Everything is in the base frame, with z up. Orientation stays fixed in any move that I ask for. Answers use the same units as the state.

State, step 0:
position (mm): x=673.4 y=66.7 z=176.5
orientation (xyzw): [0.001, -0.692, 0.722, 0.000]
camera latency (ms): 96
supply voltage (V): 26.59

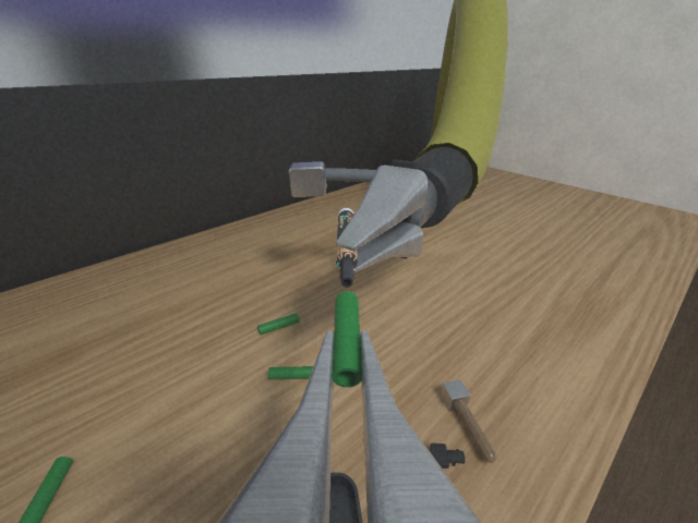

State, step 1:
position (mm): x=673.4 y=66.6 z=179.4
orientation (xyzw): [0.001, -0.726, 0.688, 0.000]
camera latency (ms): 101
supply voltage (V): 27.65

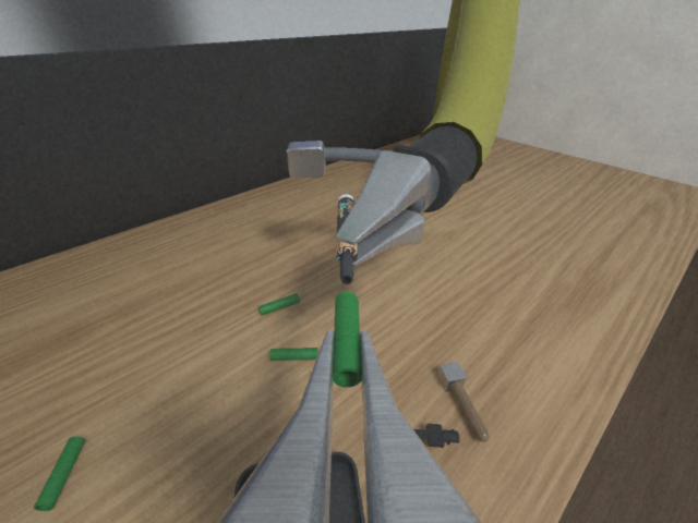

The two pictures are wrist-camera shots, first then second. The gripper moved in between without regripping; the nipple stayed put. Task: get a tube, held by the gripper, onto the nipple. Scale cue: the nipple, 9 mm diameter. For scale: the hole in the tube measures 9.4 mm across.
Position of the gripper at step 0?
x=673.4 y=66.7 z=176.5
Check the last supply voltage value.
27.65 V
